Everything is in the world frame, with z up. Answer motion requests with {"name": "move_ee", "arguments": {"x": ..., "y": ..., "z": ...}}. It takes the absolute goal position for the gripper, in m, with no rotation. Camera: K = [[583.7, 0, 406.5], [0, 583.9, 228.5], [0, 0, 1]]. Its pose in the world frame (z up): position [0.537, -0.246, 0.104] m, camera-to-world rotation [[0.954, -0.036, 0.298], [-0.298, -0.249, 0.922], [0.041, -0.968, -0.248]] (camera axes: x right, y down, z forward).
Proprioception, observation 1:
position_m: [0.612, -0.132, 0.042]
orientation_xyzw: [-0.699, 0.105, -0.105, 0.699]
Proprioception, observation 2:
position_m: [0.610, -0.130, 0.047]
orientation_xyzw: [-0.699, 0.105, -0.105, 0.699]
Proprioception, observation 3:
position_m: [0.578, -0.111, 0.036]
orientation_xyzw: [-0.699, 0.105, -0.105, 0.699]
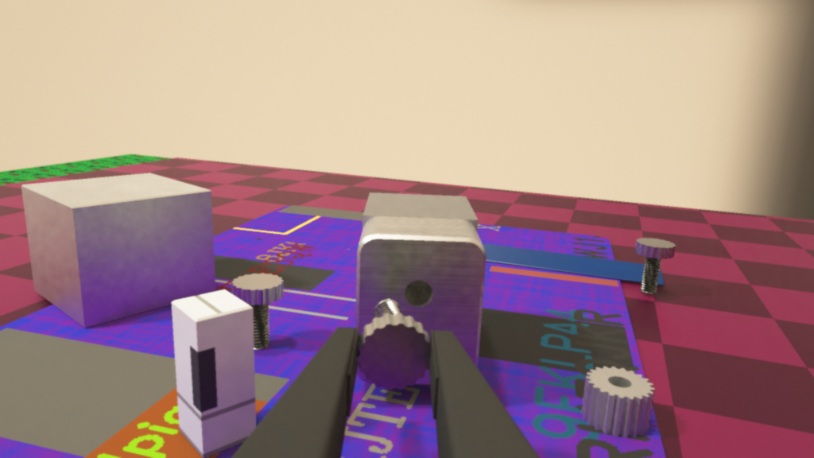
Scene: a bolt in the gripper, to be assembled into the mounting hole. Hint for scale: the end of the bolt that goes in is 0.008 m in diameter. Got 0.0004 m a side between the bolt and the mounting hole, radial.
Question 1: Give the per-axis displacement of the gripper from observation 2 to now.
[-0.032, 0.019, -0.011]
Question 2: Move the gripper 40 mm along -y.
{"name": "move_ee", "arguments": {"x": 0.578, "y": -0.151, "z": 0.036}}
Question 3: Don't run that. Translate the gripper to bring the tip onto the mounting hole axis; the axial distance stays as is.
{"name": "move_ee", "arguments": {"x": 0.587, "y": -0.114, "z": 0.039}}
